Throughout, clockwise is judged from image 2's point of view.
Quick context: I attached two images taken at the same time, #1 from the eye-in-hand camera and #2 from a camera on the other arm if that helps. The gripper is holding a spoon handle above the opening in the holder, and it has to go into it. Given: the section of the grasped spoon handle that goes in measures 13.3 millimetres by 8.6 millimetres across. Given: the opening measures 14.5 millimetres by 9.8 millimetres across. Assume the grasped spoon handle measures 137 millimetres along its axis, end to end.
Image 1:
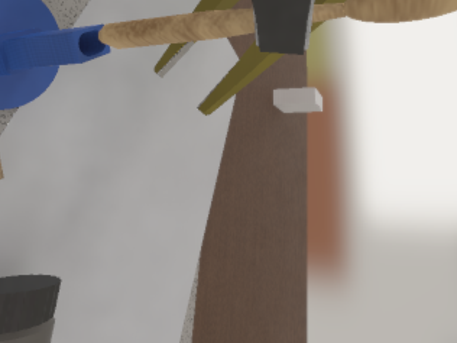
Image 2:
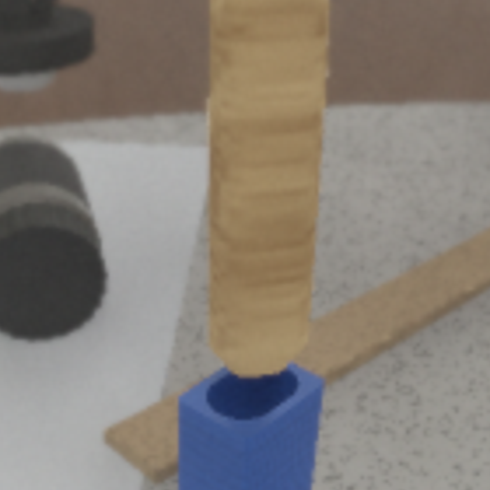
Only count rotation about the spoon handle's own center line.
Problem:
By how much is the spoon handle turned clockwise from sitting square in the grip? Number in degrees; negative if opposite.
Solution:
-14.4

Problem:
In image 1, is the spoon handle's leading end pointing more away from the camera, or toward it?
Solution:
Away
